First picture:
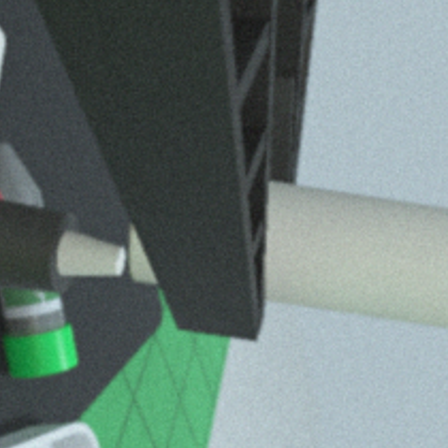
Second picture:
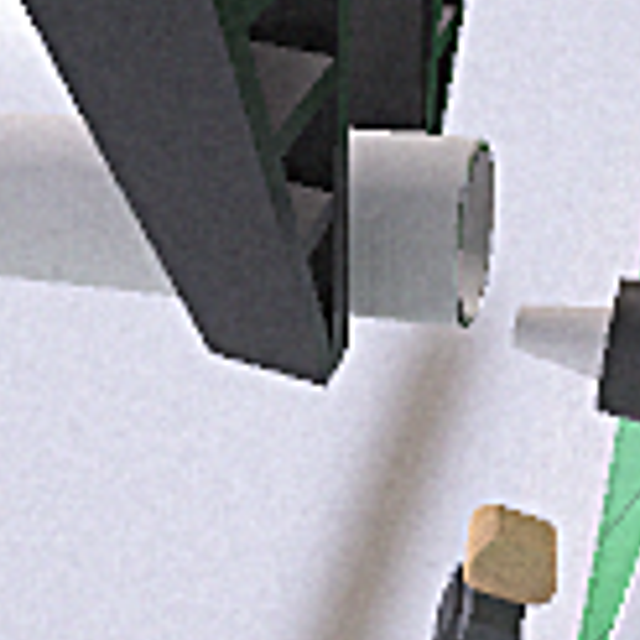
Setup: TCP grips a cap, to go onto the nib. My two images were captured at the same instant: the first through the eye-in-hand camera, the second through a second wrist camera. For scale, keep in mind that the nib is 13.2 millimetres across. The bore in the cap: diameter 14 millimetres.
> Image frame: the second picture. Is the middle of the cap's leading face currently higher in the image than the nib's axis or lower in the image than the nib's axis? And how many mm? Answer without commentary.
higher, 7.2 mm
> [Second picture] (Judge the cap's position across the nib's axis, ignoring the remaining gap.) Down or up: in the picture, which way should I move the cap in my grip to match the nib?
down
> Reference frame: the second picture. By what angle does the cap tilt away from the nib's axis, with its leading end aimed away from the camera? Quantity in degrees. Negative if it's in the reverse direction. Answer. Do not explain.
0
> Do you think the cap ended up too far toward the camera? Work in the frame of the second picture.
Yes
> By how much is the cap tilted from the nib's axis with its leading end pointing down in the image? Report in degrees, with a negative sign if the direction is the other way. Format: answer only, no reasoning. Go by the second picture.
-5
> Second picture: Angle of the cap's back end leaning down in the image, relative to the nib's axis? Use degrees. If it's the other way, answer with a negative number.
5
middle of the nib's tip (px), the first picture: [120, 261]
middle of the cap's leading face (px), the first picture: [142, 221]
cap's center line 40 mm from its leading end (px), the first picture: [434, 266]
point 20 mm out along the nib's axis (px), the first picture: [256, 281]
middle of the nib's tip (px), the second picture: [517, 326]
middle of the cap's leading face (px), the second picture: [477, 233]
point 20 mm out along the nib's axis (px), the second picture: [302, 285]
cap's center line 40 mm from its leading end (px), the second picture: [59, 198]
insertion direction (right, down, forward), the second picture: [0.95, 0.19, -0.27]
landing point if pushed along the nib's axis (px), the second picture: [524, 242]
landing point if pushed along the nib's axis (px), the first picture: [113, 217]
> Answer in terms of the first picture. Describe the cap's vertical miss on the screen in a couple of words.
Too far up
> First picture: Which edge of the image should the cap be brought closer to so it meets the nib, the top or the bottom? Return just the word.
bottom
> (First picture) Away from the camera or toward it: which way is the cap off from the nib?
toward
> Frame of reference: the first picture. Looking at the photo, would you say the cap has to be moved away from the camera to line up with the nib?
Yes
